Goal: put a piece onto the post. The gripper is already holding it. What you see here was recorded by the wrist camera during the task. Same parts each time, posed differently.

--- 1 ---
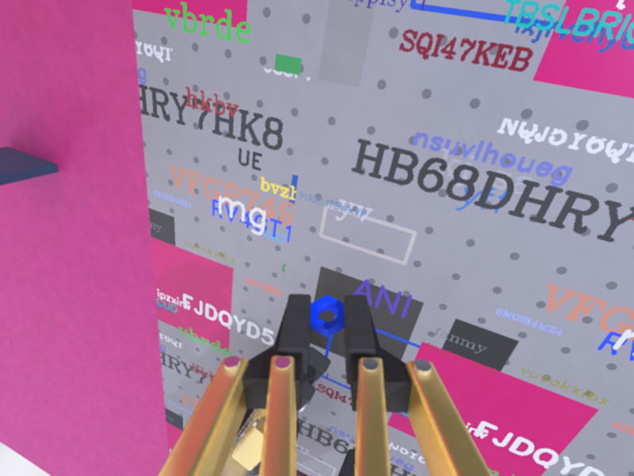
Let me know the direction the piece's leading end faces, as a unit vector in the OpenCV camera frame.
[0.03, 0.66, 0.75]

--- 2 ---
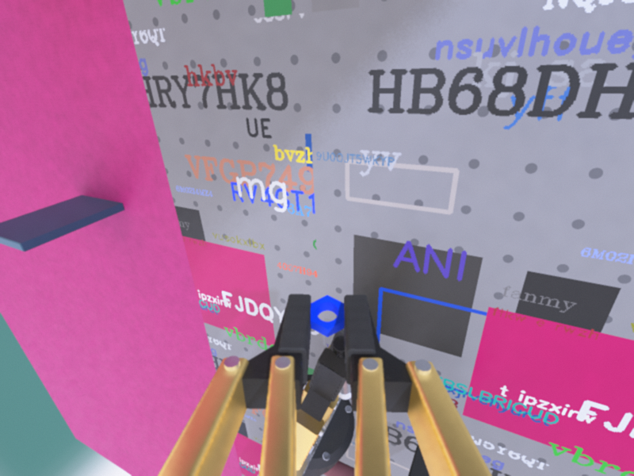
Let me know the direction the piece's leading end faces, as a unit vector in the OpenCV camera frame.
[0.03, 0.66, 0.75]
